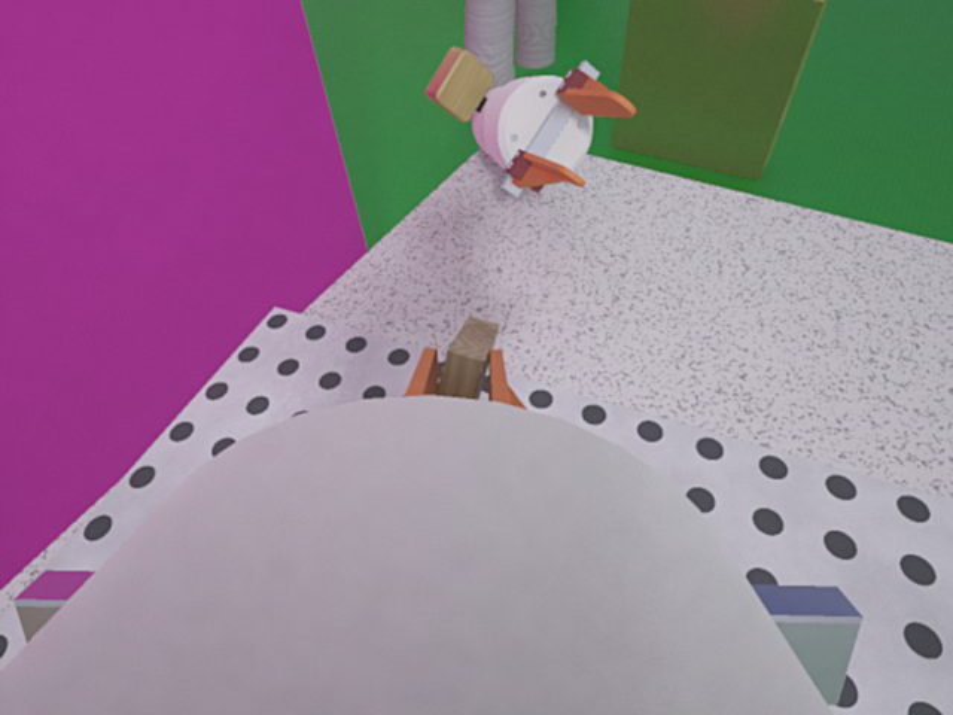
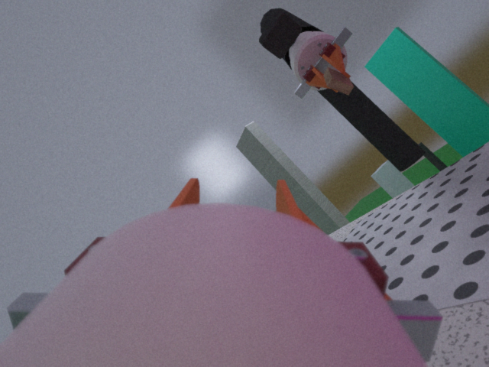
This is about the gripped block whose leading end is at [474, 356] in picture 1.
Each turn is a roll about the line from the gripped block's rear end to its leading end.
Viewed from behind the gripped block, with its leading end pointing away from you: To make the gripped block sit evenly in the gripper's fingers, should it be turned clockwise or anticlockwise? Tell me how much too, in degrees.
anticlockwise, 13°
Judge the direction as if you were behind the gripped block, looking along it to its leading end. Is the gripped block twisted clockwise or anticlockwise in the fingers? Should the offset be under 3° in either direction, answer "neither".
clockwise
